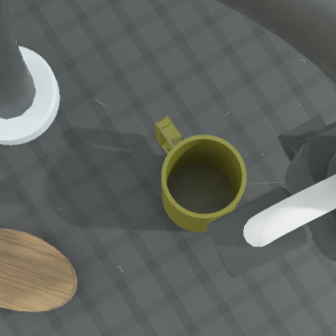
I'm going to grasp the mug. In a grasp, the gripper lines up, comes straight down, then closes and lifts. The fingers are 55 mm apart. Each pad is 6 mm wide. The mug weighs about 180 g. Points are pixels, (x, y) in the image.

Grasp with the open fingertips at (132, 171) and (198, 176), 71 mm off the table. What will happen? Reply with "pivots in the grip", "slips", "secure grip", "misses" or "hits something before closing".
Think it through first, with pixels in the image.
Way in: clear.
The fingers overlap it by 16 mm from their tips.
Width at the pads: 4 mm
Once gripped, the pads press on it about 10° from head-on.
Weight: about 180 g
Center of mass: (197, 181), 28 mm horizontally from the middle of where it's gripped
The pads can hold that.
Answer: secure grip
